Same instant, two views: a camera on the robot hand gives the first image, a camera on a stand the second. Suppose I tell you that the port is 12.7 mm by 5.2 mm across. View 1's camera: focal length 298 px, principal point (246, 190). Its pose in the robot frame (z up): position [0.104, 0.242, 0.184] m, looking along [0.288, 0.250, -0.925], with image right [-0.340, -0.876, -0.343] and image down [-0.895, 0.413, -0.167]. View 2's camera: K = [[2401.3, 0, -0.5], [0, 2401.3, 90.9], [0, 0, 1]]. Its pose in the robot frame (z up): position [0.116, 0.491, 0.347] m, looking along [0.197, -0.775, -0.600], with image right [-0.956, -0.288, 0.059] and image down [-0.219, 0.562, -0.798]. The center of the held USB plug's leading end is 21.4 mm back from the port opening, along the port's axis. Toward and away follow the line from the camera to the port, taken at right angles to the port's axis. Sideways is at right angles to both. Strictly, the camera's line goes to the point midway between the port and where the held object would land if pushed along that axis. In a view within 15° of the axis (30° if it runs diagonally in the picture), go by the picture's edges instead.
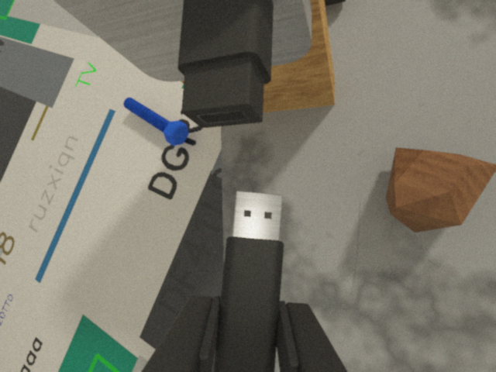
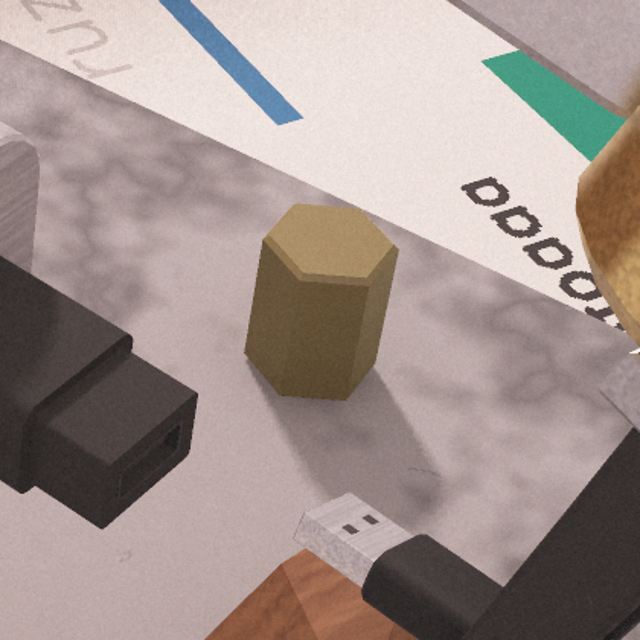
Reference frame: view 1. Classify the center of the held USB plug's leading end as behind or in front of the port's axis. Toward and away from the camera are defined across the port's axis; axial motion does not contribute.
In front
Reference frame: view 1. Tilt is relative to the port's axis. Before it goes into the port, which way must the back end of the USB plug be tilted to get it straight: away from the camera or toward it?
The back end must be tilted 2° toward the camera.
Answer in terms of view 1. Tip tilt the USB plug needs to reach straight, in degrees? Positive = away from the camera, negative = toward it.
+2°
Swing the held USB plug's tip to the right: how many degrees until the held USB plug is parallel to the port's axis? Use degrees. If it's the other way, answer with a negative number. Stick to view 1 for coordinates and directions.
-3
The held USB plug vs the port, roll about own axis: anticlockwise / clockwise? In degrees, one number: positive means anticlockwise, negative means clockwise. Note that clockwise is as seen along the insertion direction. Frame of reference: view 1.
-20
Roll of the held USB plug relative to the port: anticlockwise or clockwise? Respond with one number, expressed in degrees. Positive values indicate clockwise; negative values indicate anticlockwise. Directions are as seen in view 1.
+20
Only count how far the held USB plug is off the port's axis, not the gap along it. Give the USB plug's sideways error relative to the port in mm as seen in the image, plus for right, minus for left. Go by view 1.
+11 mm
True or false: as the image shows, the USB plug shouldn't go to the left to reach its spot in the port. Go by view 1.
False
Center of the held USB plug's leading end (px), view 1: (259, 193)
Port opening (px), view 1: (222, 117)
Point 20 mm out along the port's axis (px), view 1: (218, 187)
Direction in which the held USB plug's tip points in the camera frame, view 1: [0.09, -0.99, 0.13]
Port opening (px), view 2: (149, 460)
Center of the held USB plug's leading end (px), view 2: (320, 514)
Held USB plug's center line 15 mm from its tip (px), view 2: (410, 577)
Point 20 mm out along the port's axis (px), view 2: (269, 537)
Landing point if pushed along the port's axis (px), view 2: (194, 435)
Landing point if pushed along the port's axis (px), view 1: (262, 117)
